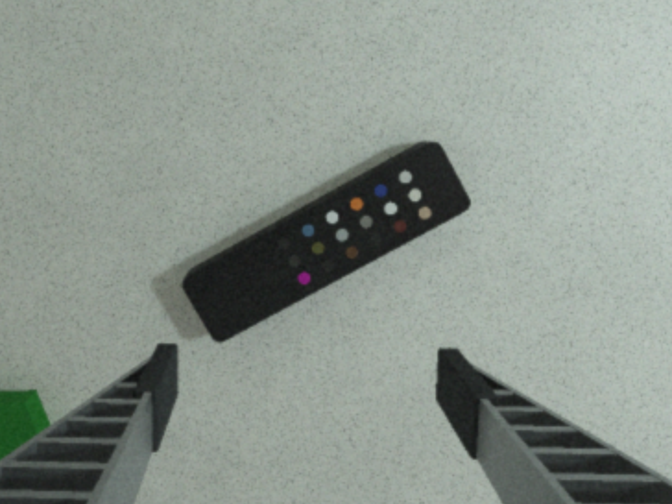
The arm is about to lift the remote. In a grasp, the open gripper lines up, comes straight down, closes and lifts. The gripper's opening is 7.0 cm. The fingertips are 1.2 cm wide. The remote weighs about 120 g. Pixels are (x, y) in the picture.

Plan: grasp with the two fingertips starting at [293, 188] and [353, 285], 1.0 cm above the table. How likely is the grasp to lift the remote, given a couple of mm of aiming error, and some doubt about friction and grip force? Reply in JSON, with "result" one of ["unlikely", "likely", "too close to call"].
{"result": "likely"}
